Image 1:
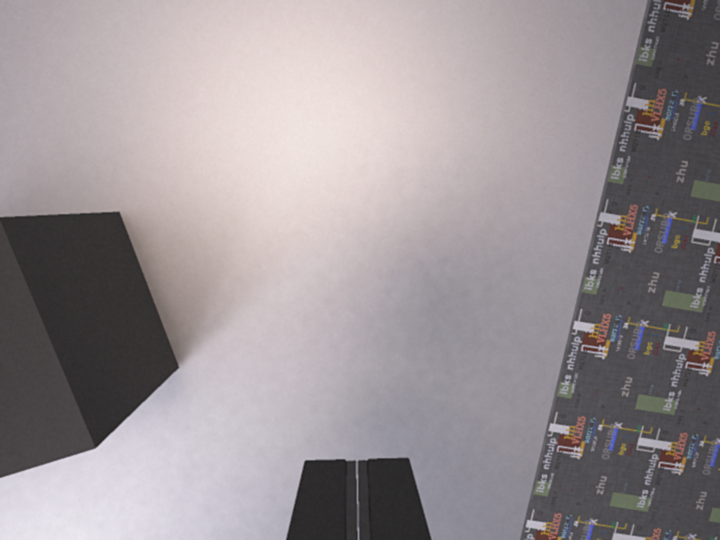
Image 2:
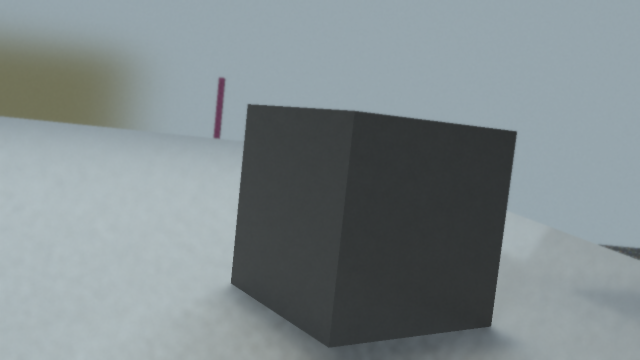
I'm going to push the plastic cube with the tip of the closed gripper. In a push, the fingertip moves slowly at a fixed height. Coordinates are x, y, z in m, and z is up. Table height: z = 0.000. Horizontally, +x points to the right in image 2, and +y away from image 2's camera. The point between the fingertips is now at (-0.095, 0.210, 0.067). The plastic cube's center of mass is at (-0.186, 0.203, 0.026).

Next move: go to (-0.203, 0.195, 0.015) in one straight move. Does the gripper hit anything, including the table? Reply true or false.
true
